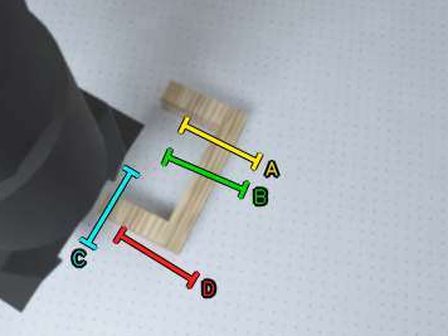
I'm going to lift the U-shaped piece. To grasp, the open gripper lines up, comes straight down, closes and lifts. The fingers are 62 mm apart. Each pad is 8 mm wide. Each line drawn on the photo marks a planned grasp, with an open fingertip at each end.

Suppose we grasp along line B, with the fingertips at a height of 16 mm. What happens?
It's held firmly, and lifts cleanly.
